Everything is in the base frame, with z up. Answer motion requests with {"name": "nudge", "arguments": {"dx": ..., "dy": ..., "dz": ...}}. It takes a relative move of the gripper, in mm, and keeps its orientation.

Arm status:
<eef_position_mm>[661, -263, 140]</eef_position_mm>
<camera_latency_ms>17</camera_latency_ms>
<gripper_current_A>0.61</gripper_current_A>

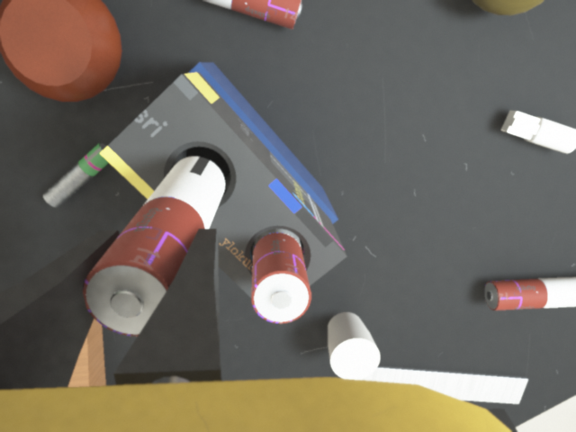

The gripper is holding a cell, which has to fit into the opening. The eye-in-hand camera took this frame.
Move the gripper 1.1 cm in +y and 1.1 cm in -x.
{"name": "nudge", "arguments": {"dx": -11, "dy": 11, "dz": 0}}
